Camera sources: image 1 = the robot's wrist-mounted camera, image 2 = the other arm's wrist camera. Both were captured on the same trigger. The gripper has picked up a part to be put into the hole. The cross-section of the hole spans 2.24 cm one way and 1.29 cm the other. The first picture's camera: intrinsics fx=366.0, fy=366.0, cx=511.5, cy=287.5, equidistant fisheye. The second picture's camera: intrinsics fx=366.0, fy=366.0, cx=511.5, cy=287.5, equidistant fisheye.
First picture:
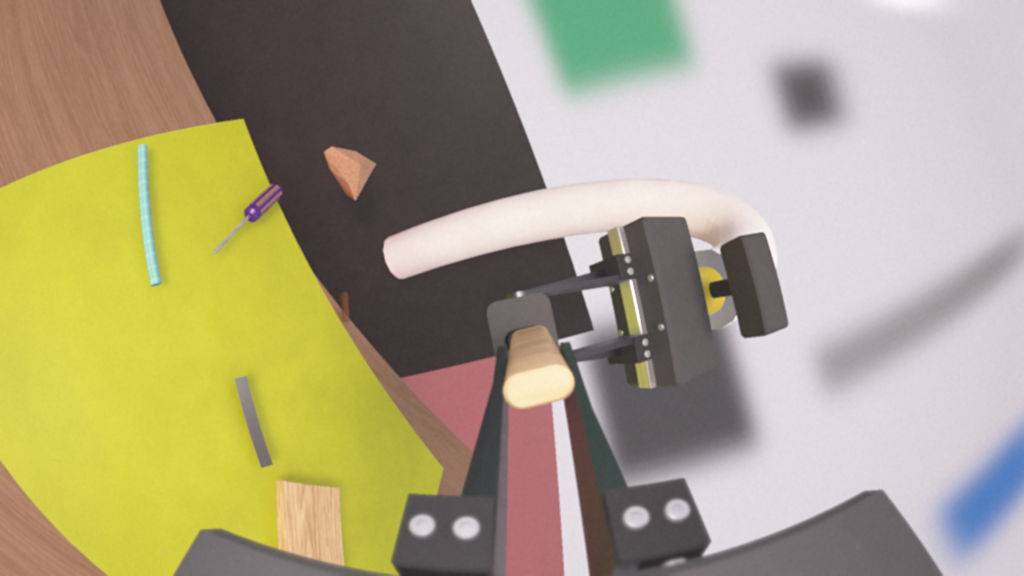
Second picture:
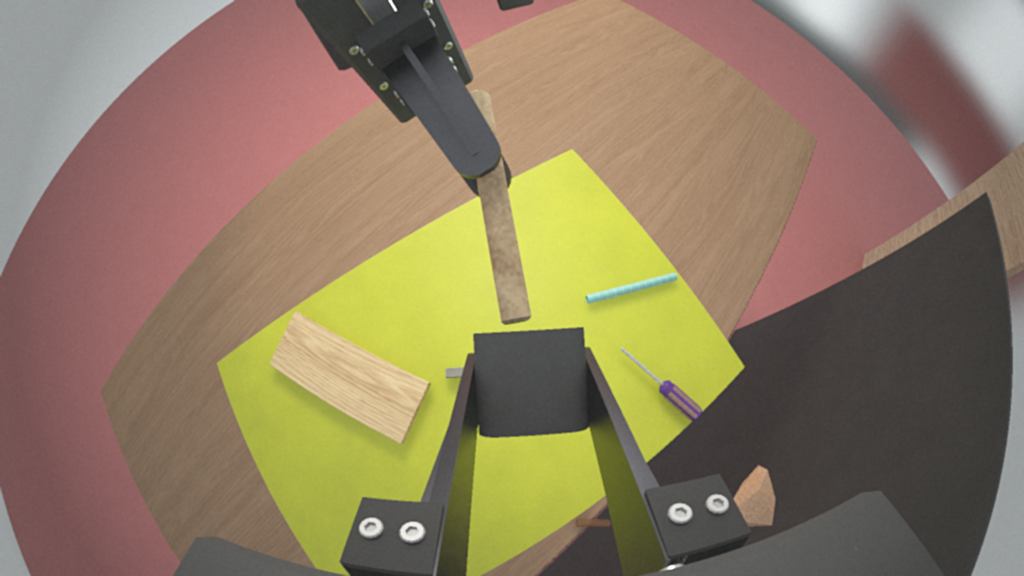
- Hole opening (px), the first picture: (525, 339)
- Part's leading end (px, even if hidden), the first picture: (530, 337)
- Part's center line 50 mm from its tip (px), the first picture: (533, 356)
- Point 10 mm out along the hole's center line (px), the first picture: (524, 340)
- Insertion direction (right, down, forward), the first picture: [0.05, 0.10, 0.99]
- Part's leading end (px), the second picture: (516, 322)
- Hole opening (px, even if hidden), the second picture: (514, 331)
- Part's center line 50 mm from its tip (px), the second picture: (493, 194)
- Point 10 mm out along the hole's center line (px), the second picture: (512, 304)
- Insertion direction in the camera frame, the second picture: [0.05, 0.99, -0.13]
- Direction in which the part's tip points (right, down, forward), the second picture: [0.18, 0.98, -0.13]
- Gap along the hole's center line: 3.3 mm
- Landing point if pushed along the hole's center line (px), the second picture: (516, 331)
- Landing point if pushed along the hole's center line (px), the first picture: (530, 337)
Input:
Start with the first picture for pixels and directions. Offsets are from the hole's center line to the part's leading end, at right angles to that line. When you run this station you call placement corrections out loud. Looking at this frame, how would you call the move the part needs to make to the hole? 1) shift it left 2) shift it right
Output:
1
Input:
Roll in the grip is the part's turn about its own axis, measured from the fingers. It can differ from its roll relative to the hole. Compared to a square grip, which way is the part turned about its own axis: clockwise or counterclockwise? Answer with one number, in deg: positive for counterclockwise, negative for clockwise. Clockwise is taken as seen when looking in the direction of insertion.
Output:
+12
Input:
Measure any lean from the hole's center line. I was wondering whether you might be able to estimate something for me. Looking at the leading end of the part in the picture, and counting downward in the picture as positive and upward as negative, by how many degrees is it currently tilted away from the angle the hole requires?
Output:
-7°
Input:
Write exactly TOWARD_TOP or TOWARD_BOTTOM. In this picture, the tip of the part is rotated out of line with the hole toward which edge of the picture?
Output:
TOWARD_TOP
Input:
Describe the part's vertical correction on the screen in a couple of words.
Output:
Move it down
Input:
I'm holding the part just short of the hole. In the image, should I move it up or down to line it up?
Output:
down
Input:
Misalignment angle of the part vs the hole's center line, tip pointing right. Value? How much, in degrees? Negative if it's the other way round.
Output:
-1
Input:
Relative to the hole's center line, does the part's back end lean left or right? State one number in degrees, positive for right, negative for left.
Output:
+1
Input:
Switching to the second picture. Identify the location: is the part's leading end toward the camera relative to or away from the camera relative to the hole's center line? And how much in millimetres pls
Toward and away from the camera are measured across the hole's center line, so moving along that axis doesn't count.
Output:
Toward, 3.0 mm
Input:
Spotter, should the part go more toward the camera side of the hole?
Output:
No
